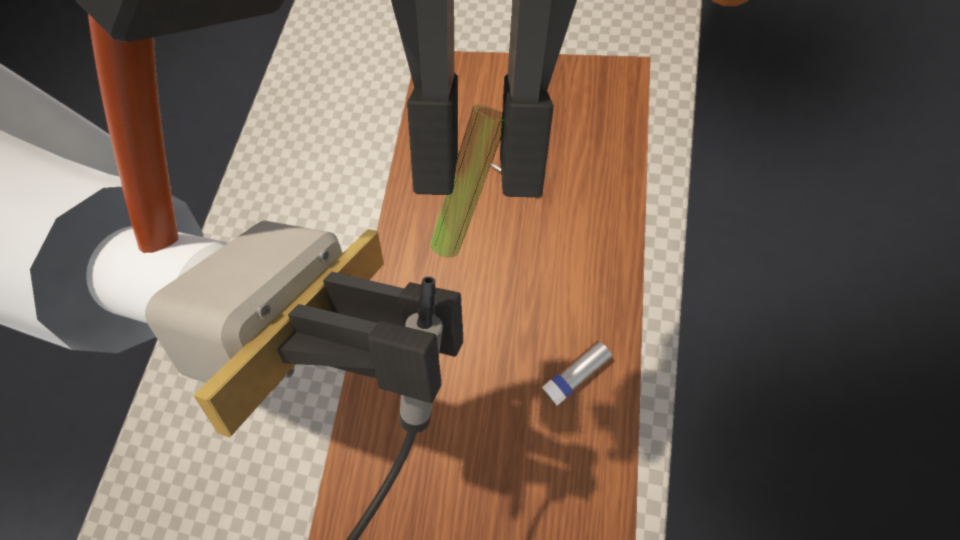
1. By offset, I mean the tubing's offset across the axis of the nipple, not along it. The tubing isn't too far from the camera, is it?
No, it isn't.

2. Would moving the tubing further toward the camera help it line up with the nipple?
No

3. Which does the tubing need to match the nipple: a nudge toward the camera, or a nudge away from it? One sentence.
It needs a nudge away from the camera.

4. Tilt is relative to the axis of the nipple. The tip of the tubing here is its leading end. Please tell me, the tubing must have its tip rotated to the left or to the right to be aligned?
To the right.

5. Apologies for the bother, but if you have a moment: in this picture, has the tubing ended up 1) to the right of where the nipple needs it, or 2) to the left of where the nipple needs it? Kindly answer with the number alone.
1
